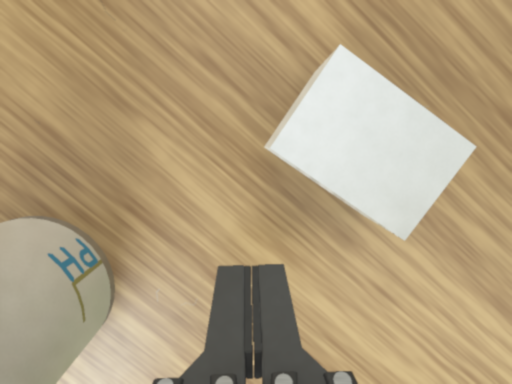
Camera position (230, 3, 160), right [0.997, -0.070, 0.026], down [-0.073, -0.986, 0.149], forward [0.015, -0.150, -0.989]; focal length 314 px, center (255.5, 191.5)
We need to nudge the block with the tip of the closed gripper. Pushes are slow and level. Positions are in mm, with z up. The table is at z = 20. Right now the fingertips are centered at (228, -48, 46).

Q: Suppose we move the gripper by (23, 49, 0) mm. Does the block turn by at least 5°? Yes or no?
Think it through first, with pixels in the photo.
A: The push goes from (251, 279) to (305, 146).
In the photo, it goes mostly up.
The center of mass is at (354, 146). Projected to the push's height, it's at (361, 147).
The push's line passes left of the center of mass.
Pushing up, left of the center of mass, turns it clockwise.
Answer: Yes

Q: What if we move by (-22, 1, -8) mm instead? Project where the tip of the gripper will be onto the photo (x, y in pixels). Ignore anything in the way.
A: (196, 273)

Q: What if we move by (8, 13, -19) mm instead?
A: (266, 231)
